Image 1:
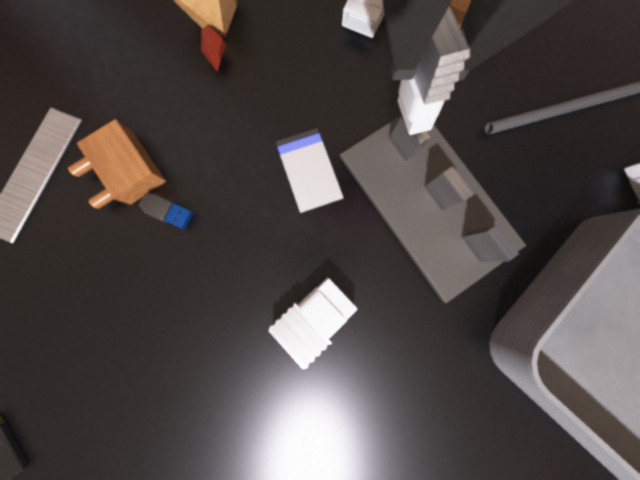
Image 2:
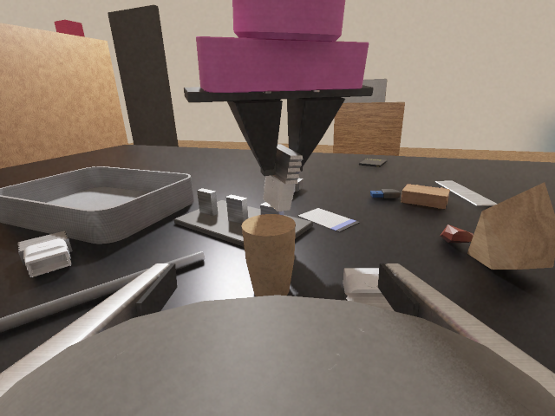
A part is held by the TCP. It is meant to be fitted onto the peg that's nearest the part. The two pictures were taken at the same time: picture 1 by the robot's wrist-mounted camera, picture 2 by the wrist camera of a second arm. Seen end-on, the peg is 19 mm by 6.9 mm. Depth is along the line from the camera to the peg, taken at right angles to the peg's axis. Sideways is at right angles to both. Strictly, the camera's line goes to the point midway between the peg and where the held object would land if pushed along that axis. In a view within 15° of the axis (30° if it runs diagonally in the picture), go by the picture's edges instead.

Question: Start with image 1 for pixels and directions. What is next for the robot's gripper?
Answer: Swing the part's back end 11° right, pivoting on its leading end. Twist it 23° counterclockwise, as seen from its back end. Move the part 5 mm right and 4 mm to the near side. Then push it straight on.
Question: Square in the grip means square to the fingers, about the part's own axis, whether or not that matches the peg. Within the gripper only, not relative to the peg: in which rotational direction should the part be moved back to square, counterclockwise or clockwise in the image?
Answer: Clockwise
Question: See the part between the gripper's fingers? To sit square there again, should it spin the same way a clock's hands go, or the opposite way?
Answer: It should spin the same way as a clock's hands, by 10°.
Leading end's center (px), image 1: (414, 114)
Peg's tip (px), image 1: (415, 127)
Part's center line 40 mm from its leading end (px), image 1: (438, 39)
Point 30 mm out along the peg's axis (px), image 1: (443, 88)
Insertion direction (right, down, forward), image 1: [-0.01, 0.11, 0.99]
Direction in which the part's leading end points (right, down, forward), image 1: [0.13, 0.25, 0.96]
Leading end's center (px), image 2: (276, 204)
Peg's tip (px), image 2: (271, 205)
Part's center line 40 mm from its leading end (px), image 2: (284, 156)
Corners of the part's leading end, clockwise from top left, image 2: (262, 198), (274, 197), (290, 210), (277, 211)
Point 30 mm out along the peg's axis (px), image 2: (270, 169)
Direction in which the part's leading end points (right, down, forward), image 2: [-0.16, 0.89, 0.42]
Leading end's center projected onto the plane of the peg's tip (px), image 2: (276, 207)
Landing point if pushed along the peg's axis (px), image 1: (412, 117)
